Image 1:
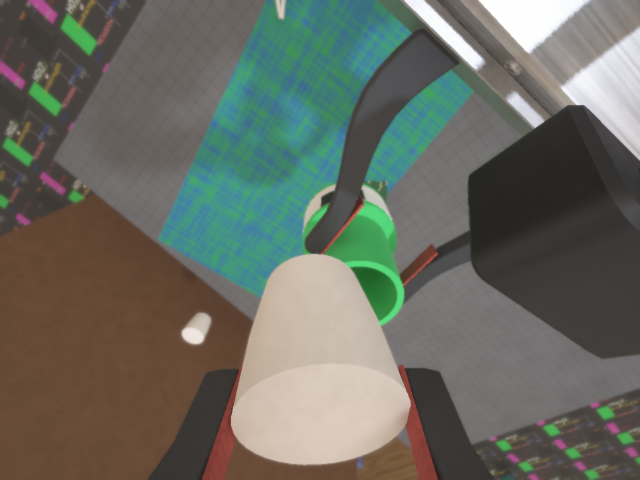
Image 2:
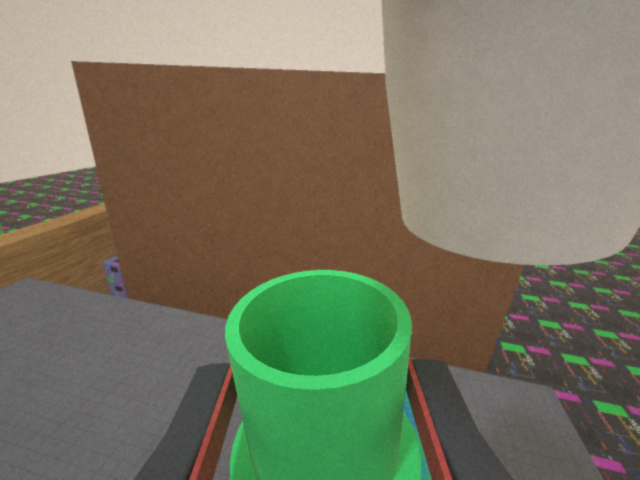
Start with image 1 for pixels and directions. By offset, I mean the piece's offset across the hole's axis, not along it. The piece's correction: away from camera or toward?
Away from the camera.

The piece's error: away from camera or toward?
Toward the camera.

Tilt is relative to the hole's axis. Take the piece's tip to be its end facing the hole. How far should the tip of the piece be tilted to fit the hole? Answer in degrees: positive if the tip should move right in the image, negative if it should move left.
+5°

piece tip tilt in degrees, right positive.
-5

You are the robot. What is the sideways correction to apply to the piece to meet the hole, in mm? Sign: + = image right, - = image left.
+15.8 mm

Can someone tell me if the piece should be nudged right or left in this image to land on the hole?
It should be nudged right.
